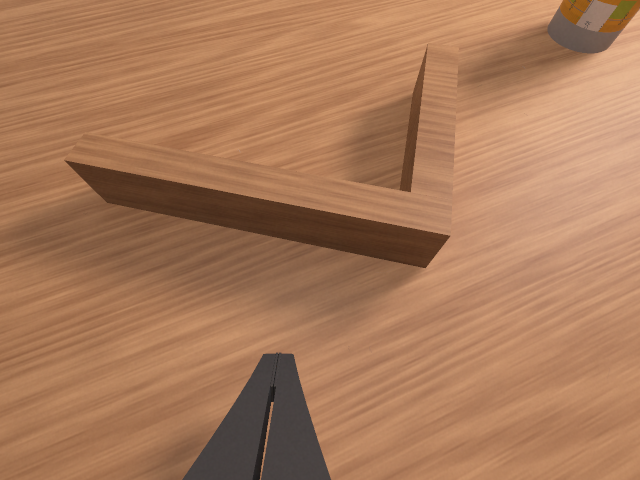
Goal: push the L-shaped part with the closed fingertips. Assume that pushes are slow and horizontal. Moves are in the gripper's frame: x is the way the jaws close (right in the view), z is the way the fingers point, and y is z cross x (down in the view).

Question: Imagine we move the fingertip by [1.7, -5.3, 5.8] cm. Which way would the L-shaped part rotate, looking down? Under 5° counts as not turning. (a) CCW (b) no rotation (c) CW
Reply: b

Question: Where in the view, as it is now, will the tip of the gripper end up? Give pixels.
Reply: [325, 182]

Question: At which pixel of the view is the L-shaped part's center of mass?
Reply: [329, 173]
